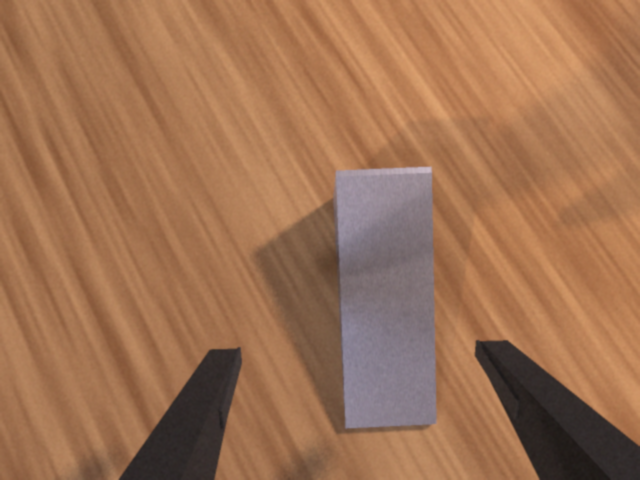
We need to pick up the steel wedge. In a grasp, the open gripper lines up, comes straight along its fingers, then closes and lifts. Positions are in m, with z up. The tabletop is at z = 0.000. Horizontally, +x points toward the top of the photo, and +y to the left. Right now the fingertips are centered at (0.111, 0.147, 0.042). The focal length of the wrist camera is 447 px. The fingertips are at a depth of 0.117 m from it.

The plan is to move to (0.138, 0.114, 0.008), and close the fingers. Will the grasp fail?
Yes
